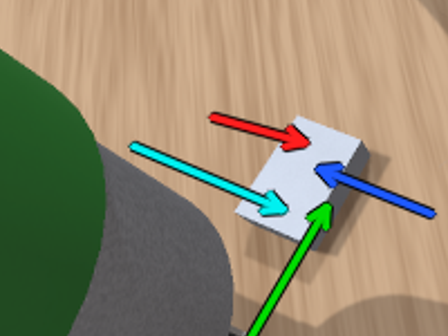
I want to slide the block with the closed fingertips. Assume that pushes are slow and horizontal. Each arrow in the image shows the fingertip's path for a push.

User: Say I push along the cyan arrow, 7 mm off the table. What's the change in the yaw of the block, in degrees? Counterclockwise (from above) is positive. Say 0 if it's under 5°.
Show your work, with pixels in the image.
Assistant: The push goes from [133, 146] to [283, 209].
In the image, it goes mostly right.
The center of mass is at [306, 182].
The push's line passes below the center of mass.
Pushing right, below the center of mass, turns it counterclockwise.
Answer: 21
